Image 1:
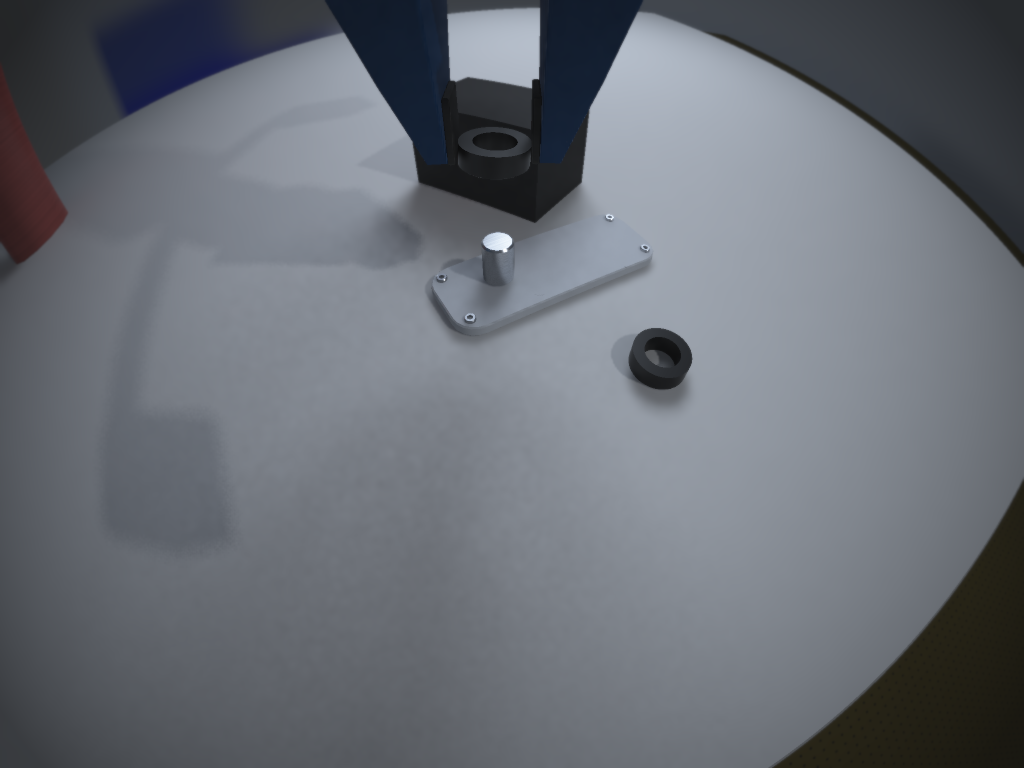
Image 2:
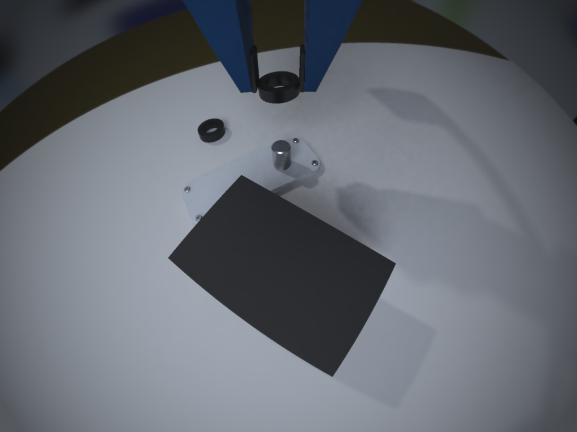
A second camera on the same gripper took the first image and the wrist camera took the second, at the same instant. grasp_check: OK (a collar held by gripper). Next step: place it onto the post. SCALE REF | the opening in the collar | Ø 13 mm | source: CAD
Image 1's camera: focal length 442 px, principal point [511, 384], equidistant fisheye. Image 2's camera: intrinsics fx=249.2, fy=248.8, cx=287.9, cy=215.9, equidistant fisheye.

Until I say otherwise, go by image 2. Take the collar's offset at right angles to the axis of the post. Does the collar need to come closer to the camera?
Yes.
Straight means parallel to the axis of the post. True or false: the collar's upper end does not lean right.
true
